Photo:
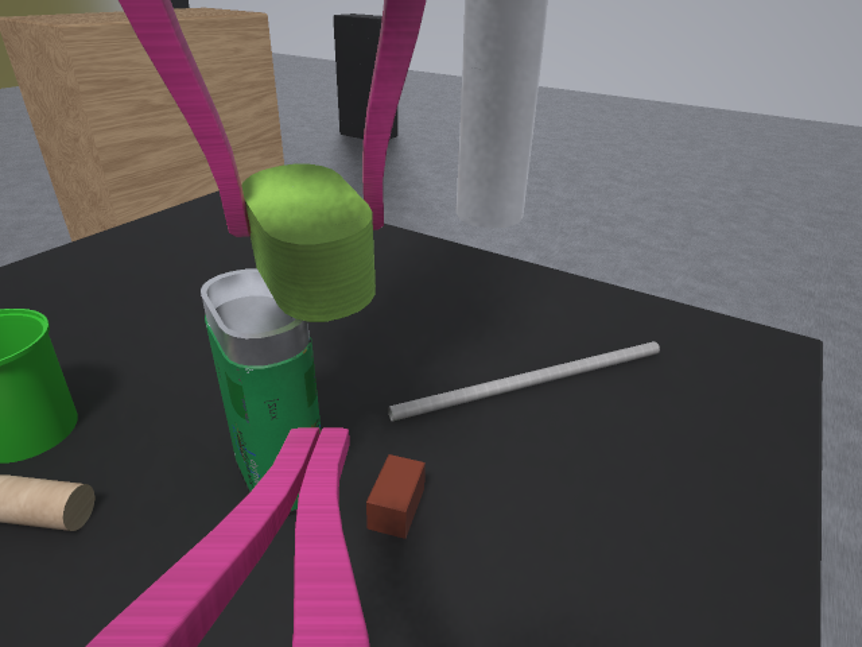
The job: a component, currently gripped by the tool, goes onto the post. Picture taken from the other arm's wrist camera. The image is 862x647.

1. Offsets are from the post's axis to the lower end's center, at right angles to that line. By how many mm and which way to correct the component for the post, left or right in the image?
23 mm left
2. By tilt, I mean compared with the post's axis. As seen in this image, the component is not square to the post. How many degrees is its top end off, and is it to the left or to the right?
2.1 degrees, to the left
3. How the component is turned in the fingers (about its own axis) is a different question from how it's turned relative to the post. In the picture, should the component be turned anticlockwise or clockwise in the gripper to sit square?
clockwise
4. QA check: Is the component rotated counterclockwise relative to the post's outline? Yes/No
No
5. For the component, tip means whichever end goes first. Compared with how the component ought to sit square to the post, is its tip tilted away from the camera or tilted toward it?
Away from the camera
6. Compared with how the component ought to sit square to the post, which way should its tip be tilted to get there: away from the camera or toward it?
Toward it
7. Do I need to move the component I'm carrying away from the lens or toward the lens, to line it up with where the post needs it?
I need to move it toward the lens.
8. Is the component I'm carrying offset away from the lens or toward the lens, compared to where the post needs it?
It's offset away from the lens.
